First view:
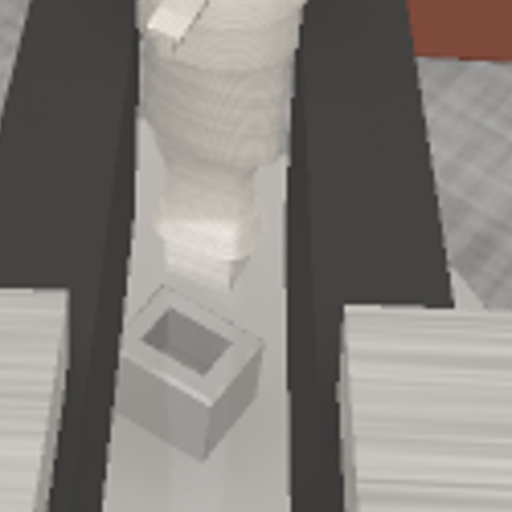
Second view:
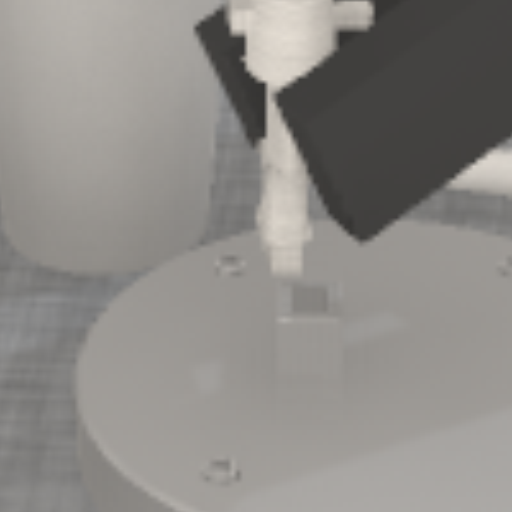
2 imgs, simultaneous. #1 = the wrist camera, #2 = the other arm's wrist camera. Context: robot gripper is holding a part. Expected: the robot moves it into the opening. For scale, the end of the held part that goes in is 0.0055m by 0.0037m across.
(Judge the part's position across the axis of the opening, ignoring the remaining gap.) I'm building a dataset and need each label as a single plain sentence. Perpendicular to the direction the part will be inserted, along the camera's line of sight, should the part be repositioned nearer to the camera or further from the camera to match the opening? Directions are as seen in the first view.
It should be repositioned nearer to the camera.
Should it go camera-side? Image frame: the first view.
Yes.
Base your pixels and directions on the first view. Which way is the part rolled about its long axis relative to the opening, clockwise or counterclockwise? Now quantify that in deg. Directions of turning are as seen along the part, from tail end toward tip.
counterclockwise, 8°
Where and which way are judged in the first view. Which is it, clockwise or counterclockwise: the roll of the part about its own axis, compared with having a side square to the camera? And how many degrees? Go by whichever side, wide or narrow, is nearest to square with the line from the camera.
clockwise, 23°
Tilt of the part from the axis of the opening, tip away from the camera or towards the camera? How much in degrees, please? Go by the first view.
0°
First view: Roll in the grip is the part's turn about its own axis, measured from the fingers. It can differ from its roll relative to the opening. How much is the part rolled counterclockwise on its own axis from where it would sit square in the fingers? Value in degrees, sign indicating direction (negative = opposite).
-23
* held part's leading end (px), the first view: [206, 265]
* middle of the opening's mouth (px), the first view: [186, 341]
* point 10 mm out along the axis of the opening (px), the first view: [196, 263]
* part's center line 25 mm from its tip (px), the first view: [216, 43]
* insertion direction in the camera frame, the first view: [-0.06, 0.65, 0.76]
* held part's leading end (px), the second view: [282, 262]
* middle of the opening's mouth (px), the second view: [309, 299]
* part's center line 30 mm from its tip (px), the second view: [290, 44]
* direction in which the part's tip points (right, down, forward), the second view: [0.01, 0.83, 0.55]
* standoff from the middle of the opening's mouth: 6 mm
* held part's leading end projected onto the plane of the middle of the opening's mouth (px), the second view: [282, 302]
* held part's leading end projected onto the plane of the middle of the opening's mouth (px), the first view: [200, 309]
